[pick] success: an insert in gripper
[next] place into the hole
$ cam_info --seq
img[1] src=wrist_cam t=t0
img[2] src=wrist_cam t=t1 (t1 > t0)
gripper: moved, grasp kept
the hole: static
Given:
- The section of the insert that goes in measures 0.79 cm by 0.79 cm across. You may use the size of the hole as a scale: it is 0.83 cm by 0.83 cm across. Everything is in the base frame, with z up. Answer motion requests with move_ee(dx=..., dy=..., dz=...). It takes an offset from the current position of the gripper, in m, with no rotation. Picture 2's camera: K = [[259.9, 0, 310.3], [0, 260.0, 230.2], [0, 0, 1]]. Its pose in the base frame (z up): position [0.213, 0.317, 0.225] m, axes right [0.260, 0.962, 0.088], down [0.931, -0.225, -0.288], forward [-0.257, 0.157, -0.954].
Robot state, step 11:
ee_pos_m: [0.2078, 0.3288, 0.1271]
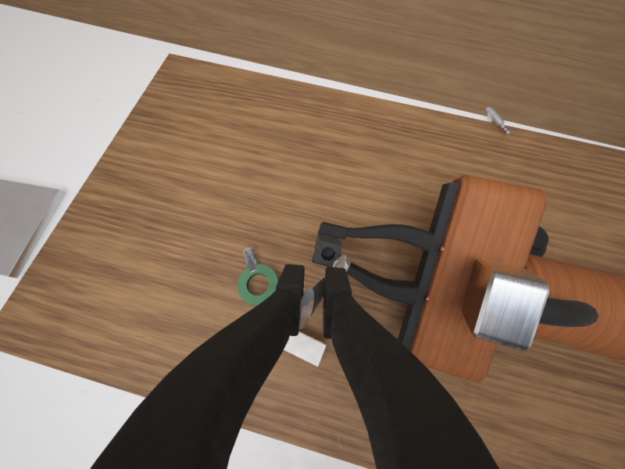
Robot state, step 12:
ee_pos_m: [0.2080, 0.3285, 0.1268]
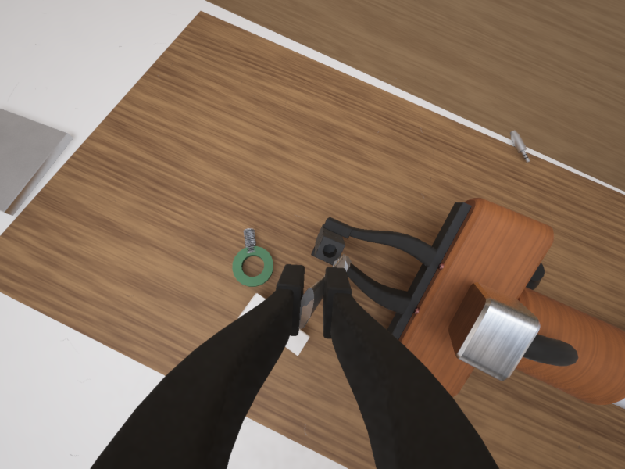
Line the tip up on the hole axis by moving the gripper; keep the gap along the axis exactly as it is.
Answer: move_ee(dx=-0.0073, dy=-0.0071, dz=0.0015)

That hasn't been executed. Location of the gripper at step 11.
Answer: [0.2078, 0.3288, 0.1271]

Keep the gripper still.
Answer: move_ee(dx=0.0000, dy=0.0000, dz=0.0000)
